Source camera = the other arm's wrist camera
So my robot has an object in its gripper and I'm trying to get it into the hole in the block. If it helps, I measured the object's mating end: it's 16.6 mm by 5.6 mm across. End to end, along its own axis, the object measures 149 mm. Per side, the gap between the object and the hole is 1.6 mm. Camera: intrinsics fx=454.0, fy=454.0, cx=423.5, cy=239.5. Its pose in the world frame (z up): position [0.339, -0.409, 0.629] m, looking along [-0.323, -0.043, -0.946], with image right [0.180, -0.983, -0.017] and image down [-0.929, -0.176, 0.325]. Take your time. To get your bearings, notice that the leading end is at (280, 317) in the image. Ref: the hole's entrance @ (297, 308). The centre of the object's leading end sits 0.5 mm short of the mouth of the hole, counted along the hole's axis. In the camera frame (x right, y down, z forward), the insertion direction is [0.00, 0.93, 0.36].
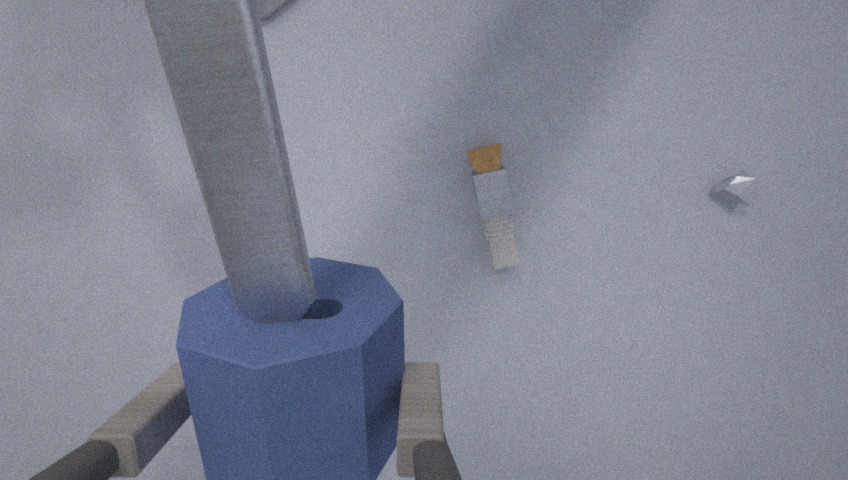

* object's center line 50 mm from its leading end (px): (216, 63)
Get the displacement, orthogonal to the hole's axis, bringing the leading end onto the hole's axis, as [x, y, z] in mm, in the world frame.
[0.6, -2.2, -4.8]
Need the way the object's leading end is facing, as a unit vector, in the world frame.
[-0.96, -0.25, -0.12]
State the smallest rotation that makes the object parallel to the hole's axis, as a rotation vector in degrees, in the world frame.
[-1, 5, -4]
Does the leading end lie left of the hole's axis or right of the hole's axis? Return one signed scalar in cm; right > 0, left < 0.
-0.37
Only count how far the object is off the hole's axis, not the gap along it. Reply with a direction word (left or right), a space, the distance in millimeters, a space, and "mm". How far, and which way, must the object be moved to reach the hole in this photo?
right 3.7 mm
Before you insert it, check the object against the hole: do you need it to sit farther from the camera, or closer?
Farther
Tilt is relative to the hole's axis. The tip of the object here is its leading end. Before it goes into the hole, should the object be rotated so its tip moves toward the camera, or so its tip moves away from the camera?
It should be rotated so its tip moves toward the camera.
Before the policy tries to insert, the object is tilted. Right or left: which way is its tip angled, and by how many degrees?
Right, 5 degrees
